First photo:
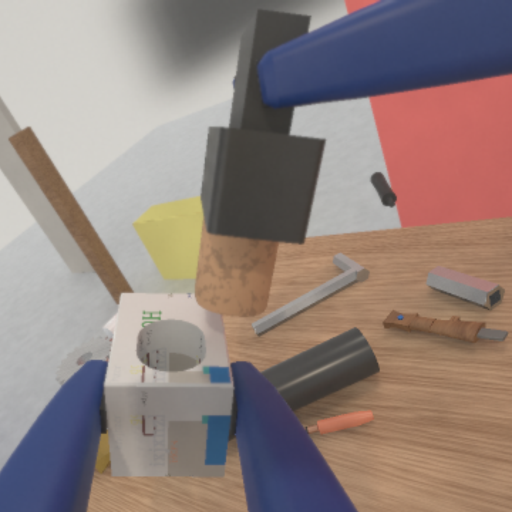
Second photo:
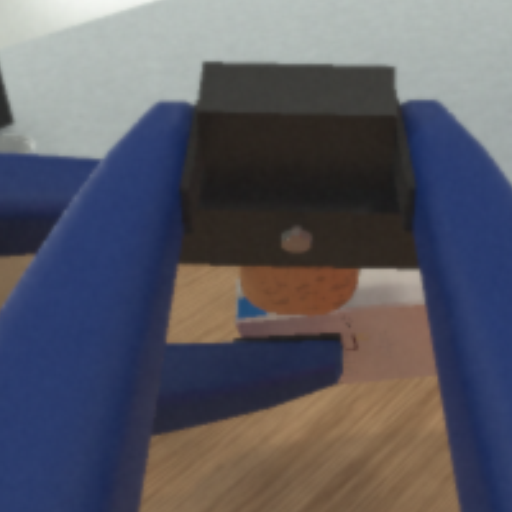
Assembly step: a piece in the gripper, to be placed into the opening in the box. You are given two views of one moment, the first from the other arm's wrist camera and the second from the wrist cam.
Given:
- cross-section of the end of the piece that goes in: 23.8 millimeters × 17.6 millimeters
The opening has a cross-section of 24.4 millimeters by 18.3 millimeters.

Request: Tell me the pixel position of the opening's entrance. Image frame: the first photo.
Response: (171,343)
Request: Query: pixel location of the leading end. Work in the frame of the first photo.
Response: (229,300)
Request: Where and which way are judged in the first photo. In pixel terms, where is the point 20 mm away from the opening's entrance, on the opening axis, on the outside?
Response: (172,276)
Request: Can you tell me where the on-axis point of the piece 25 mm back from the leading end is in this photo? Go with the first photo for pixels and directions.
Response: (245,197)
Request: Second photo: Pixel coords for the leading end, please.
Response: (298,275)
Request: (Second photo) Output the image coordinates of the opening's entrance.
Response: (313,252)
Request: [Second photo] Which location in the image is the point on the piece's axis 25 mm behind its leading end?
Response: (298,208)
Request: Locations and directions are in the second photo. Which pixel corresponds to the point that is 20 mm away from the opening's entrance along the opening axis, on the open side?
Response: (296,198)
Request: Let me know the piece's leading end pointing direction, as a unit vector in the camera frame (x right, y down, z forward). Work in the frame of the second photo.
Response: [-0.02, 0.65, 0.76]
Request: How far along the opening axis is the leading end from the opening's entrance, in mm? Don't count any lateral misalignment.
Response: 14 mm
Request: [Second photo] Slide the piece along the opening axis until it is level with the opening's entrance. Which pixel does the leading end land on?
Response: (311,311)
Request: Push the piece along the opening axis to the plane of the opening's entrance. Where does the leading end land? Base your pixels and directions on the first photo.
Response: (225,345)
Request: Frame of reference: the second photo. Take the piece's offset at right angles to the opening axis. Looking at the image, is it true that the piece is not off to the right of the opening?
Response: Yes
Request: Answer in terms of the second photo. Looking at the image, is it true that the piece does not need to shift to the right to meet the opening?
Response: No
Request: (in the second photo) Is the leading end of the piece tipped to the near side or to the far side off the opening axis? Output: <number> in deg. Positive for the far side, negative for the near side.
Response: 8
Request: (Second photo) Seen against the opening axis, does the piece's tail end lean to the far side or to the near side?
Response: near side
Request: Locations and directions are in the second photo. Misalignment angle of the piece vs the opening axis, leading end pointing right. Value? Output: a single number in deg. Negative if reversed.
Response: -9
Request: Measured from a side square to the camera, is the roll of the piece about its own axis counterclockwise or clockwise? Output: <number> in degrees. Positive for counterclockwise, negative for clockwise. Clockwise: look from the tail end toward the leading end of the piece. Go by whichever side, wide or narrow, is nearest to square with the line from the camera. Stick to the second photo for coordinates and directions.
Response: -2
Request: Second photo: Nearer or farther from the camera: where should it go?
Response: farther
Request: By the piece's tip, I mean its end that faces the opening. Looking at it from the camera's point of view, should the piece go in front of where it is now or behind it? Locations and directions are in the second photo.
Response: behind
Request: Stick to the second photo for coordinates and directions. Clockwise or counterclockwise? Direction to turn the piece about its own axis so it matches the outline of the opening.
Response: counterclockwise
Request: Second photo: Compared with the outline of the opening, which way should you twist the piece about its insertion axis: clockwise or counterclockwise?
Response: Twist it counterclockwise.
